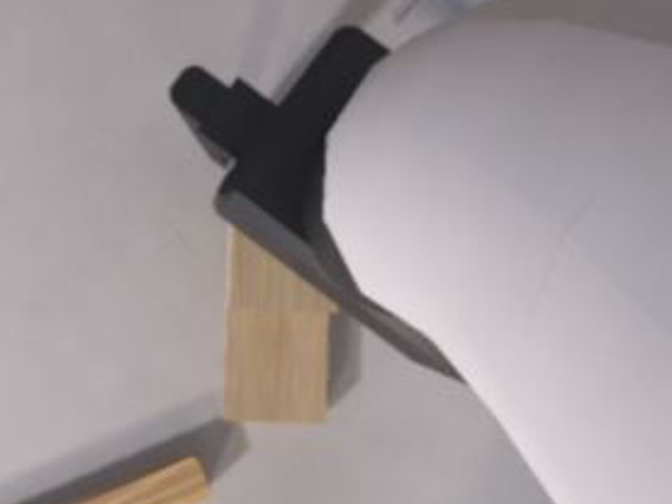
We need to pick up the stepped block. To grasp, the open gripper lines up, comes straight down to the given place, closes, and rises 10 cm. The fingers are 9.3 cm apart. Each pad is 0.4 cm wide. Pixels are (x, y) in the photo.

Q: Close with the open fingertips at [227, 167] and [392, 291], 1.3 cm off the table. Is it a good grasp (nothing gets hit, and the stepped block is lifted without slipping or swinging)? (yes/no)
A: no
